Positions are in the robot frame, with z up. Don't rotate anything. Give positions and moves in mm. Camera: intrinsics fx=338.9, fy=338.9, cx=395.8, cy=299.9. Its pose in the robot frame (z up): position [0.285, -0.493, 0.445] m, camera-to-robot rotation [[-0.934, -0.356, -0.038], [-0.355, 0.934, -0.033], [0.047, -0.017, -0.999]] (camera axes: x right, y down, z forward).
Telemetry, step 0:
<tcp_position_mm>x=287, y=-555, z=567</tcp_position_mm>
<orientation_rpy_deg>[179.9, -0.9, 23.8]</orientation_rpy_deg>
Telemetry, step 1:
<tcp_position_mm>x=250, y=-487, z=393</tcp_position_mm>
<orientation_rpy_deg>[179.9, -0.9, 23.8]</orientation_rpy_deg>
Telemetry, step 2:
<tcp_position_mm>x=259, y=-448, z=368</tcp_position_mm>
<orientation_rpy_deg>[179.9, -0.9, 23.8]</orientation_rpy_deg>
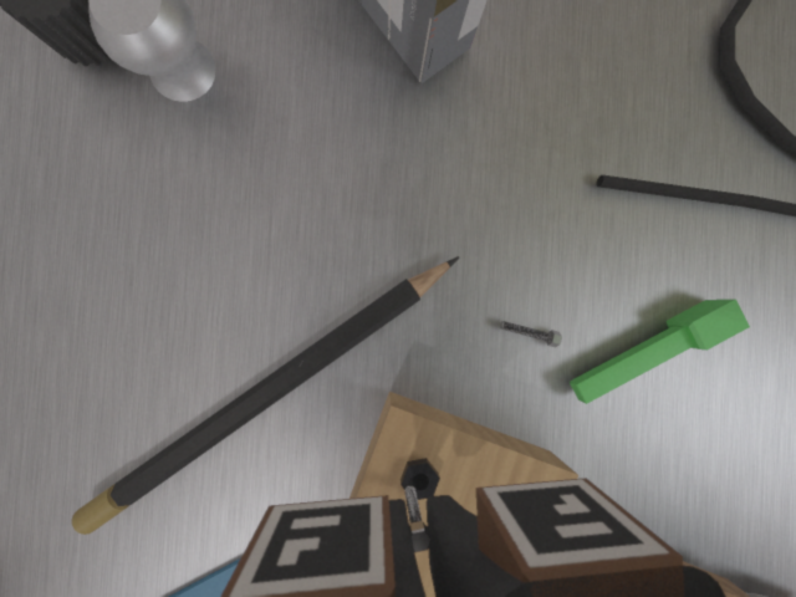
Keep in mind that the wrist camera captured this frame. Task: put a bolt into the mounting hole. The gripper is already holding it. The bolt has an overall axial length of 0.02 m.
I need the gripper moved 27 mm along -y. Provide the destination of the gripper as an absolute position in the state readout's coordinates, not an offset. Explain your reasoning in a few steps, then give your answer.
Now at x=259, y=-448, z=368
Move by x=0, y=-27, z=0
x: 259 + 0 = 259
y: -448 - 27 = -475
z: 368 + 0 = 368
Answer: x=259, y=-475, z=368
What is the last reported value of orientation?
[179.9, -0.9, 23.8]
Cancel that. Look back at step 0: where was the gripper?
x=287, y=-555, z=567
